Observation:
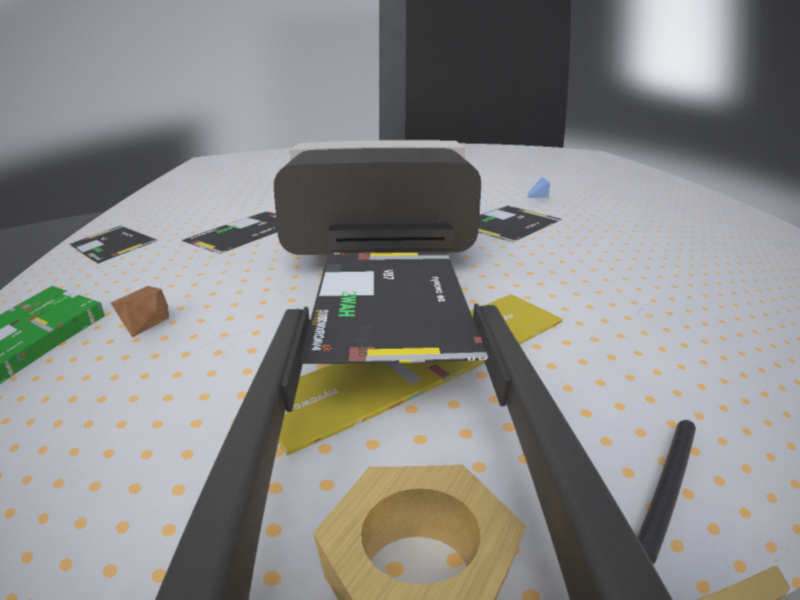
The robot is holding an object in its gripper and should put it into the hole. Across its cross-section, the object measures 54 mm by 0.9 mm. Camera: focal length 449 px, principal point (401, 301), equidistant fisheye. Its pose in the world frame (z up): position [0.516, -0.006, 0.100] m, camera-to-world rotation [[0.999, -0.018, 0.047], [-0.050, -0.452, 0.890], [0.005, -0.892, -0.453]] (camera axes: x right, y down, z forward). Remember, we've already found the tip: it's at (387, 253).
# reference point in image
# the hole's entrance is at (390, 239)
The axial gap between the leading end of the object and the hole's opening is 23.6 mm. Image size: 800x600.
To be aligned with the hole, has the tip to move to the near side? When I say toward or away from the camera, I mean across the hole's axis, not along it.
no
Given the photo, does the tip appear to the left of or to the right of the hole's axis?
left
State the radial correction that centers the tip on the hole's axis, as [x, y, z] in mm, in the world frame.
[2.1, 0.0, -1.4]
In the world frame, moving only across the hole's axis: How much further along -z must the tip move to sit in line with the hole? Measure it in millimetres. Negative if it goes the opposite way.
+1.4
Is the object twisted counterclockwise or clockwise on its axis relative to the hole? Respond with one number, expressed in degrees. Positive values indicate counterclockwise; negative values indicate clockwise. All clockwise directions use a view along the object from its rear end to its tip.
0
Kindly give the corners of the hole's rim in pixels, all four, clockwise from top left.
(337, 238), (444, 236), (443, 240), (337, 241)
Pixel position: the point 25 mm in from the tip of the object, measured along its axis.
(388, 275)
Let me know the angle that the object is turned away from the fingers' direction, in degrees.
0°
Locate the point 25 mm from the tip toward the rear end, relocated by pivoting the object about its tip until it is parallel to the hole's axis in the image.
(388, 275)
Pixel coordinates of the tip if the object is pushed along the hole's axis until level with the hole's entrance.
(386, 236)
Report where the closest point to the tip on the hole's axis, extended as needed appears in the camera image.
(392, 256)
